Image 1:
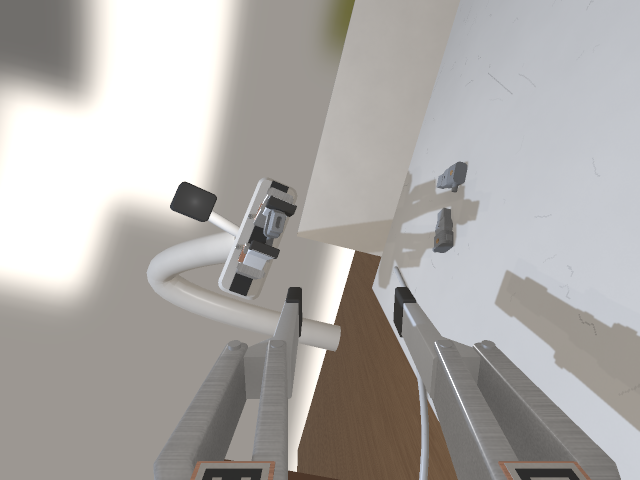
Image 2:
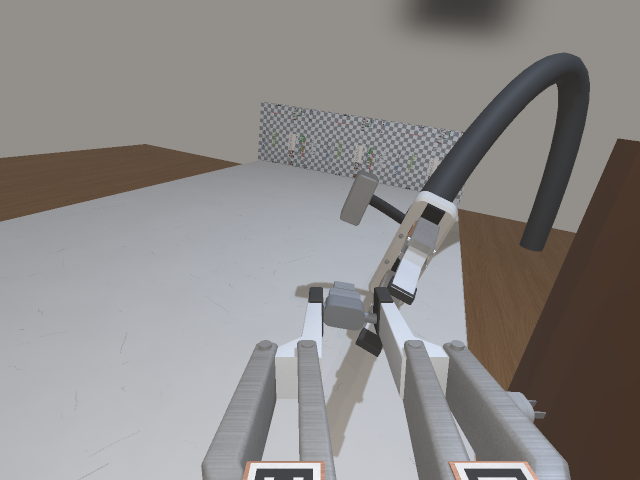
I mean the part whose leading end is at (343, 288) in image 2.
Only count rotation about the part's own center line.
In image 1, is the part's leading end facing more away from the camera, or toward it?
toward
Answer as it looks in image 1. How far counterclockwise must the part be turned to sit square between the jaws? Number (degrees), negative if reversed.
-9.0
